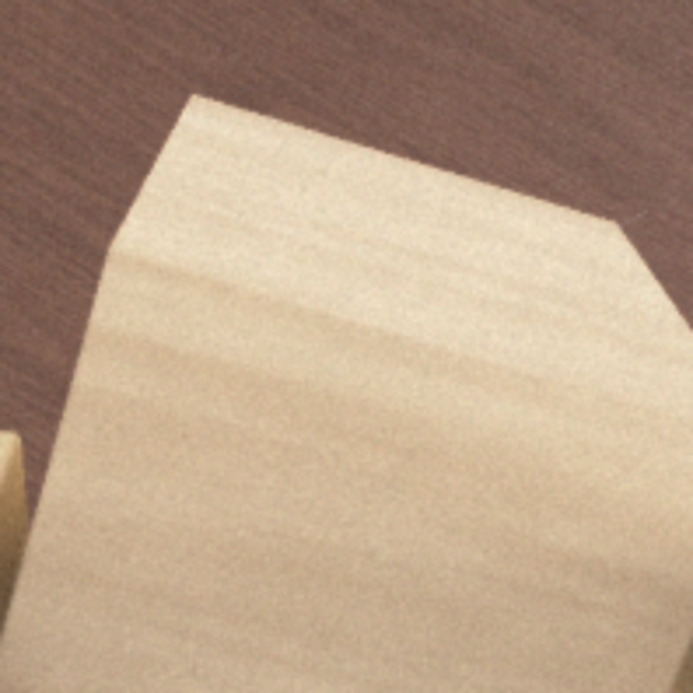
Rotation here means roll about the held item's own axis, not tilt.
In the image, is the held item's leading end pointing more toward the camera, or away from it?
Away

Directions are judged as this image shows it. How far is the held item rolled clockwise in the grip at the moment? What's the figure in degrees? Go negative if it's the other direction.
17
